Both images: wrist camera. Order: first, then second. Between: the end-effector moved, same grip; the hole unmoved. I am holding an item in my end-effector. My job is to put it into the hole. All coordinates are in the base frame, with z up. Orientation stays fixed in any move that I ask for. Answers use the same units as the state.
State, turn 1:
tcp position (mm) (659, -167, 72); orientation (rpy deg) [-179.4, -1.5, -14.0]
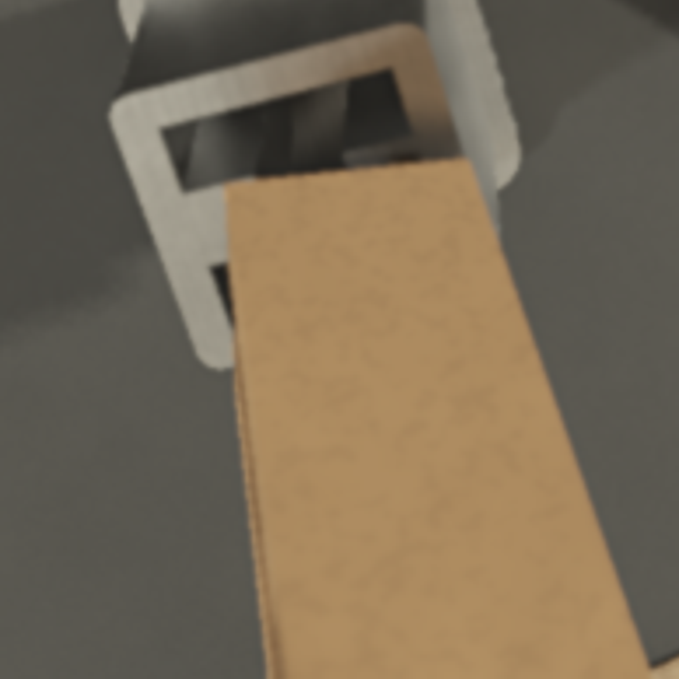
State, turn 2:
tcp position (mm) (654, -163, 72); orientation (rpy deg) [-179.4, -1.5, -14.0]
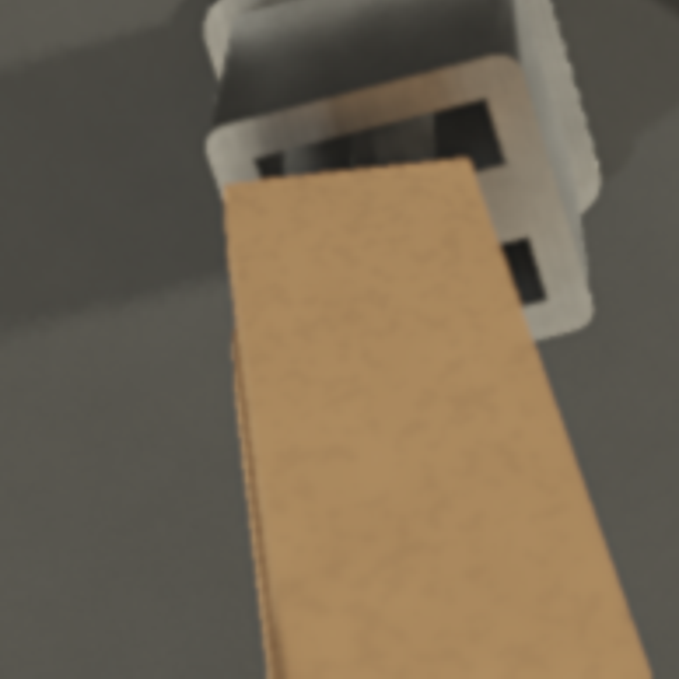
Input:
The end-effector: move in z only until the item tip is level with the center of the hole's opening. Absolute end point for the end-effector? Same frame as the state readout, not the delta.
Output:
(654, -163, 68)
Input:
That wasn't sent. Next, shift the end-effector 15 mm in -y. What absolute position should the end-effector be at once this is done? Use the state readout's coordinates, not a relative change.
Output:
(654, -178, 72)
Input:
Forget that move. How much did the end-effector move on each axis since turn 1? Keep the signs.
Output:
(-5, 4, 0)
